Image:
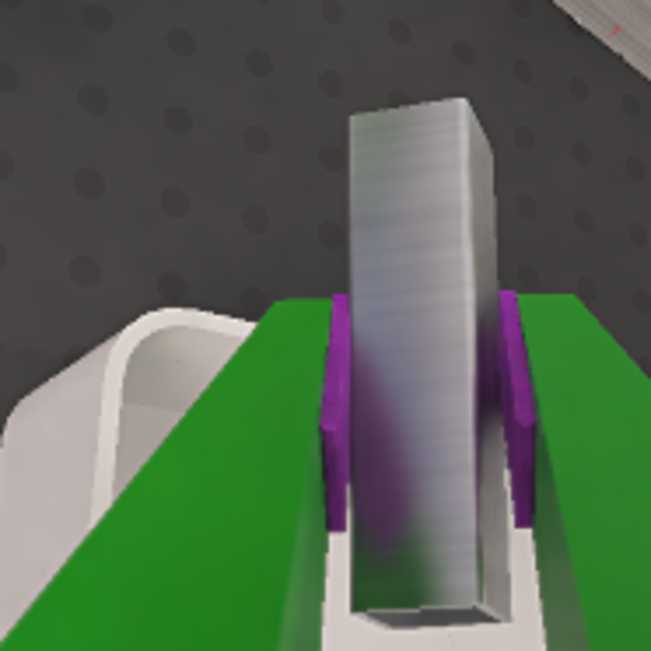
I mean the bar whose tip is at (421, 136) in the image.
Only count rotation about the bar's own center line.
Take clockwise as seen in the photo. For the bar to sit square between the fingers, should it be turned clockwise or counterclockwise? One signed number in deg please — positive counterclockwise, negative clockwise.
-15
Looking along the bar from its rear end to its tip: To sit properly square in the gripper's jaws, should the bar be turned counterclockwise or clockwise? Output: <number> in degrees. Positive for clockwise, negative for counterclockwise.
15
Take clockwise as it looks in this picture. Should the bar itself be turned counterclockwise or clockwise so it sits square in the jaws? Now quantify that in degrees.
15° clockwise
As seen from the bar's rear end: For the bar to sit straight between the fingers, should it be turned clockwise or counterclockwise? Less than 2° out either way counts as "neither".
Clockwise
